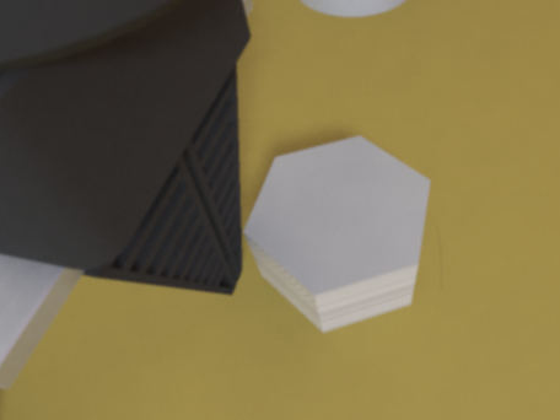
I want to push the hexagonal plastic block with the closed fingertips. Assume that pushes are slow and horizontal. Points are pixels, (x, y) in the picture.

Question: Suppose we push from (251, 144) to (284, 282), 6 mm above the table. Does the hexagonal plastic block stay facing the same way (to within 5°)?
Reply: No.
